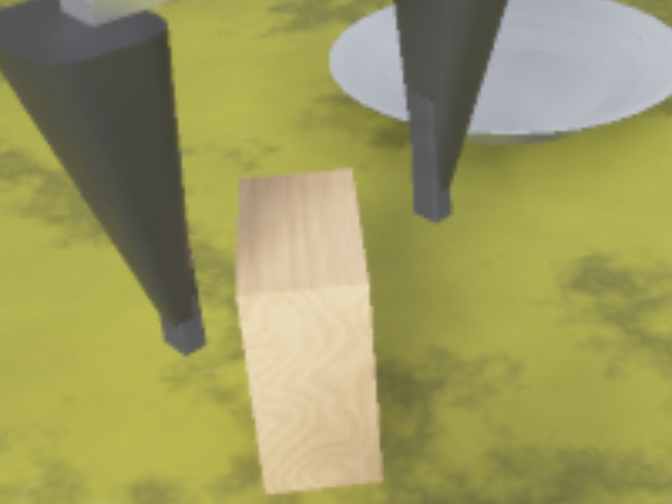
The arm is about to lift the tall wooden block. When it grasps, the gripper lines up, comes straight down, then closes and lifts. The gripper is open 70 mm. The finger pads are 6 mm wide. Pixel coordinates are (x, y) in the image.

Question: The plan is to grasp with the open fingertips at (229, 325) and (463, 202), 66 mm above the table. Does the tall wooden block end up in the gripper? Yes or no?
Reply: No
